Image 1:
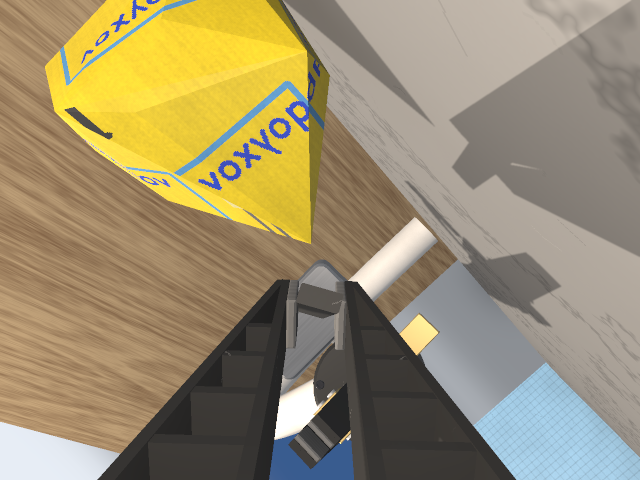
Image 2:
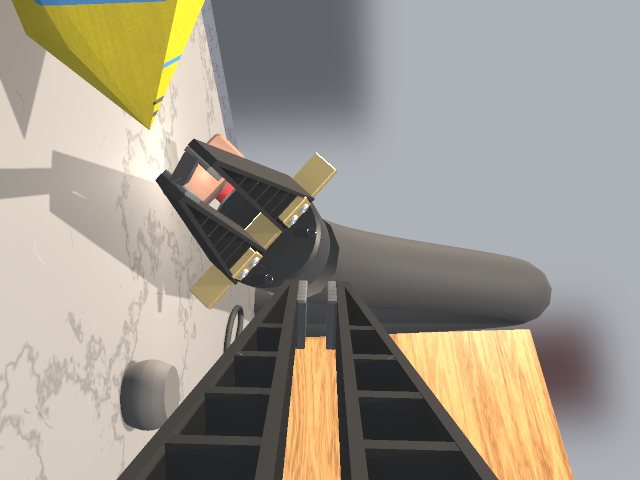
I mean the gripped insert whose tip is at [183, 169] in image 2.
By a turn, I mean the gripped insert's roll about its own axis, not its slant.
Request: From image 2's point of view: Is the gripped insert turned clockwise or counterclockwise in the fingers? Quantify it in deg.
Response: counterclockwise, 14°

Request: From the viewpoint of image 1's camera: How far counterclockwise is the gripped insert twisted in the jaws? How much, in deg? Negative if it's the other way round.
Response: -14

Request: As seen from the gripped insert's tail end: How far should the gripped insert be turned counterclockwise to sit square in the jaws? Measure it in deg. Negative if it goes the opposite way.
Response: 14

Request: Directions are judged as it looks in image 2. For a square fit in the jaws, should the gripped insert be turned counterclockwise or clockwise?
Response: clockwise
